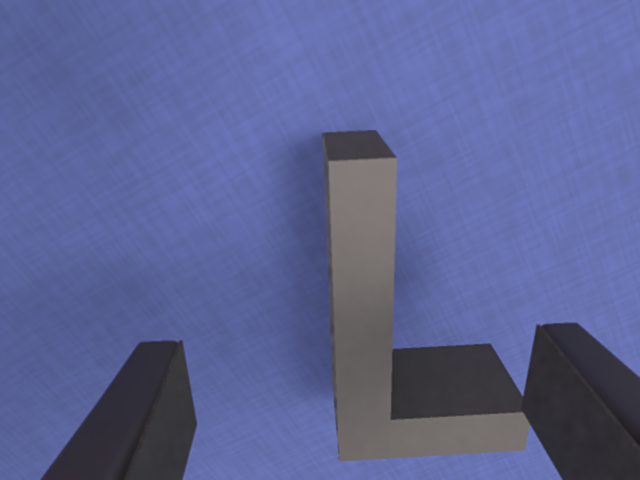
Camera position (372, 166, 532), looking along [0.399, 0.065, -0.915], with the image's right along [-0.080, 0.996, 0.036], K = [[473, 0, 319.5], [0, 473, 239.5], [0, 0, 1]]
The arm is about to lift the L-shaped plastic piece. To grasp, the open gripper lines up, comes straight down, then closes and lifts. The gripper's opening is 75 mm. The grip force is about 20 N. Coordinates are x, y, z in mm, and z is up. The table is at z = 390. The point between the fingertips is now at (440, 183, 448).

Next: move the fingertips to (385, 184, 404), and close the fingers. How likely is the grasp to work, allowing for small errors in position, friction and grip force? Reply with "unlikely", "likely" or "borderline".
borderline

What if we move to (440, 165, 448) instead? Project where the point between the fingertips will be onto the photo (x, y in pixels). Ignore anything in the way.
(276, 372)

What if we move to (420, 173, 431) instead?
(319, 255)

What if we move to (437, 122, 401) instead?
(143, 254)

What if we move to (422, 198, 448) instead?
(443, 307)

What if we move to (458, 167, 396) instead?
(287, 310)

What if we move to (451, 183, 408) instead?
(341, 314)

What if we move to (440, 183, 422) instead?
(349, 311)
